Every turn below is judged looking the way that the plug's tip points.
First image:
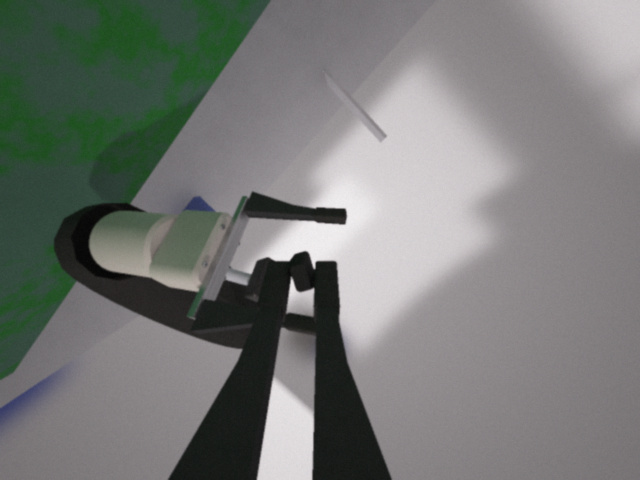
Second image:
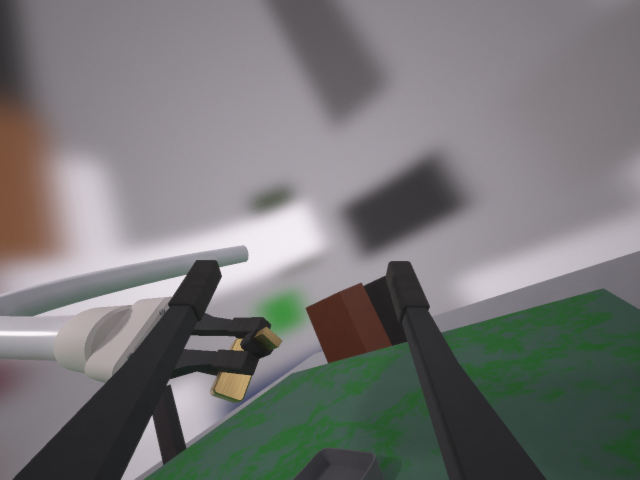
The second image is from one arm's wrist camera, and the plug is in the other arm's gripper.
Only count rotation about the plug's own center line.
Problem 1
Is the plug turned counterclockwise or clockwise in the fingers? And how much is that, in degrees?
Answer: Counterclockwise, 16 degrees

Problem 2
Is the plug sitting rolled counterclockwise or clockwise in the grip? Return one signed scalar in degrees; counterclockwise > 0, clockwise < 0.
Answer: 16
